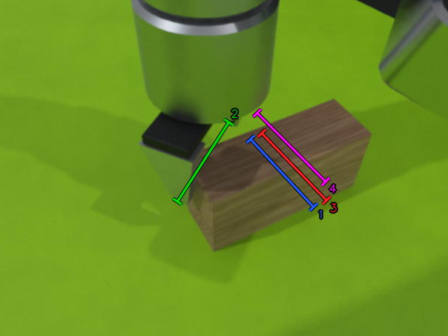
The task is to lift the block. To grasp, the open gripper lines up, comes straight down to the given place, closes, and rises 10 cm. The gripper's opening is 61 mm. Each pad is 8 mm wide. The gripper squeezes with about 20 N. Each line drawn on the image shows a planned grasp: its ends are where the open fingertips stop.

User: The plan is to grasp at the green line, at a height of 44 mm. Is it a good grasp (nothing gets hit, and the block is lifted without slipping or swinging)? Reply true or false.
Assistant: false
